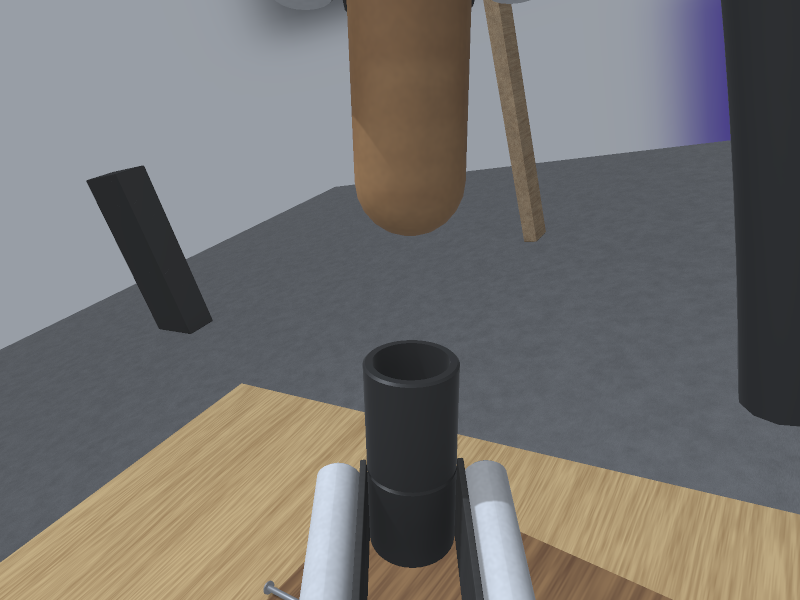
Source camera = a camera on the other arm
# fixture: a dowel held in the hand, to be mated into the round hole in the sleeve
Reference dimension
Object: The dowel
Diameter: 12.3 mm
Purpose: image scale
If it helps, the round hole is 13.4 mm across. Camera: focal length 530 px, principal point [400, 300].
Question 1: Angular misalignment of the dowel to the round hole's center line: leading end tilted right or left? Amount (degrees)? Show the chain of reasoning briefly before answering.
Leading end at [410, 233]
20 mm back along its center line: [409, 40]
If it were straight, that would be at [409, 40]
The difference has a component of 0.1 px left
At about 9.89 px/mm, that's 0.1 / 9.89 = 0.0 mm
Its back end leans asin(0.0 / 20) = 0° that way
So: 0 deg

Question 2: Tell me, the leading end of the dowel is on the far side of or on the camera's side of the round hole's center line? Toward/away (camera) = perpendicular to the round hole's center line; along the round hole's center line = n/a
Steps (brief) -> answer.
Leading end at [410, 233], round hole at [411, 360]
Gap along the axis ≈ 27.8 mm
Pushed straight in, it lands at [411, 435]
Its miss has a component of 73.8 px towards the camera
Scale that way ≈ 3.48 px/mm
Offset = 73.8 / 3.48 = 21.2 mm
So: camera's side
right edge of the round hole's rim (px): [450, 360]
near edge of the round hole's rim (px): [411, 380]
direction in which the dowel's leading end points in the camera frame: [0.01, 0.93, 0.37]
